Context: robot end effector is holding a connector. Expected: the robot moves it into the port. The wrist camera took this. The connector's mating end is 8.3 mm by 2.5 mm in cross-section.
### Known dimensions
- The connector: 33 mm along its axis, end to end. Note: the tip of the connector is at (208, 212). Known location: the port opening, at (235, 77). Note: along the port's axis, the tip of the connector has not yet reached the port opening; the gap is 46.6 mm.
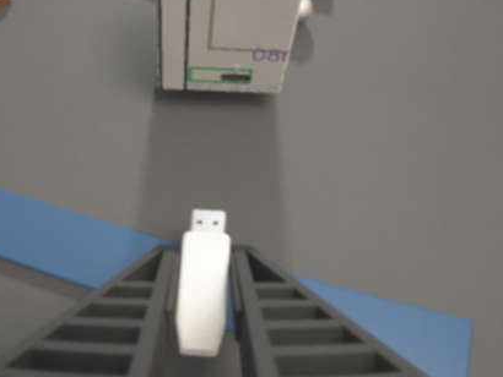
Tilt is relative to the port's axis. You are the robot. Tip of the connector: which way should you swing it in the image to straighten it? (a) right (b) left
b
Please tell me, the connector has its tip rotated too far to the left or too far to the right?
Too far to the right.
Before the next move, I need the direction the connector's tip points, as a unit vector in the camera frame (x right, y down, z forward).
[0.07, -0.86, 0.51]
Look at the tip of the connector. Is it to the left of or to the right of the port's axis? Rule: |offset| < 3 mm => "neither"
left
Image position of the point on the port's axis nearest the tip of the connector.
(239, 224)
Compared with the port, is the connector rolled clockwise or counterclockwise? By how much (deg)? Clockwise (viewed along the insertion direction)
3° counterclockwise
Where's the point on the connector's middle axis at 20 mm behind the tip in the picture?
(202, 293)
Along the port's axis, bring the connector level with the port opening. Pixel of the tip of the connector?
(209, 62)
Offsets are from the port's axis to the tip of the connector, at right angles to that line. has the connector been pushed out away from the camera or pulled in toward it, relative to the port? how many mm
pulled in toward the camera, 6.7 mm
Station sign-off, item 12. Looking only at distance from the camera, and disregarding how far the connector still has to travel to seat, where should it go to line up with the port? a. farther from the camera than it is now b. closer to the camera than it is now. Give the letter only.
a
